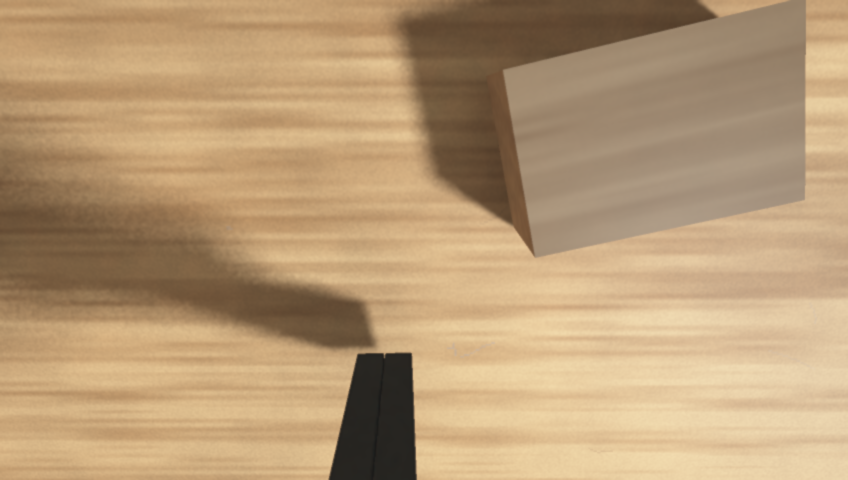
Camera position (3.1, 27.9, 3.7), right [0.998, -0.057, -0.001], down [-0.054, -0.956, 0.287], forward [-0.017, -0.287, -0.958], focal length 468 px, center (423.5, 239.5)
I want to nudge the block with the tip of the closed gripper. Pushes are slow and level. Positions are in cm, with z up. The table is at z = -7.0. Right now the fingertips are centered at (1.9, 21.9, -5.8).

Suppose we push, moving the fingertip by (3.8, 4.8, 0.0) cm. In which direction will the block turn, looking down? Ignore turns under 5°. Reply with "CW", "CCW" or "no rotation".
CW

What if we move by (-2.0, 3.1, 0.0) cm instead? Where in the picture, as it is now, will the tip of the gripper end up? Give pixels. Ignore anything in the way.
(278, 251)
